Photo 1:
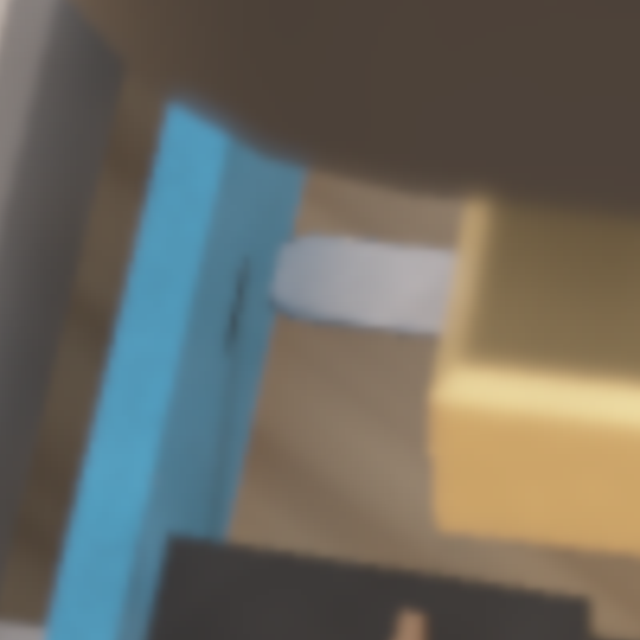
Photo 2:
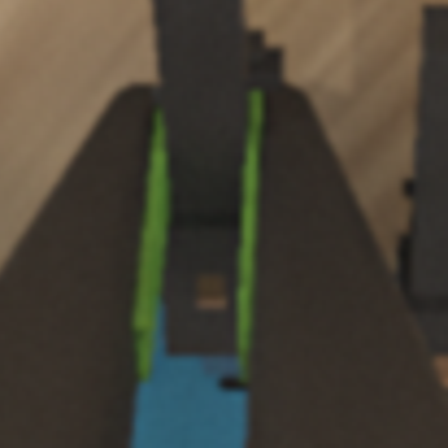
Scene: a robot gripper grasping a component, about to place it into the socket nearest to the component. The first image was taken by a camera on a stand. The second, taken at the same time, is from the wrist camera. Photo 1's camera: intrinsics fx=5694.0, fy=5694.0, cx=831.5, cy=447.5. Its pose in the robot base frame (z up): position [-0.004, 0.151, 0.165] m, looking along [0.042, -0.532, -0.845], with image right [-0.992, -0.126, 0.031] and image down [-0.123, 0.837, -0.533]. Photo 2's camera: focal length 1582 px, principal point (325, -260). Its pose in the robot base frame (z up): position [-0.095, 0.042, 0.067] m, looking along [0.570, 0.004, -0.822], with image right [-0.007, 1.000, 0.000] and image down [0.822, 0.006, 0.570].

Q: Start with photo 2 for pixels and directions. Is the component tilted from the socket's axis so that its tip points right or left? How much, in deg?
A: 0 degrees
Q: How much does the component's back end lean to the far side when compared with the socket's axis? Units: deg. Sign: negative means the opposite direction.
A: 0
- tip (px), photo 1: (276, 274)
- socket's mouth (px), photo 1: (236, 306)
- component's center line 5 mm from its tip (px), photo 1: (408, 290)
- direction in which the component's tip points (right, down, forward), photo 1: [-0.99, -0.12, 0.04]
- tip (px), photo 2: (223, 372)
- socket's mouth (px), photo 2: (244, 383)
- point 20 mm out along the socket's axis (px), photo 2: (238, 232)
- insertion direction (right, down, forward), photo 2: [-0.01, 0.82, 0.57]
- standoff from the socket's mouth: 1.2 mm
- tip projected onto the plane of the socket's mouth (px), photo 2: (223, 381)
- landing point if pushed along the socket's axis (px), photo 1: (245, 270)
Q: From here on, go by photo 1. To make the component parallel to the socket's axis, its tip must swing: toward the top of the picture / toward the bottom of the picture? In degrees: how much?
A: 0 degrees
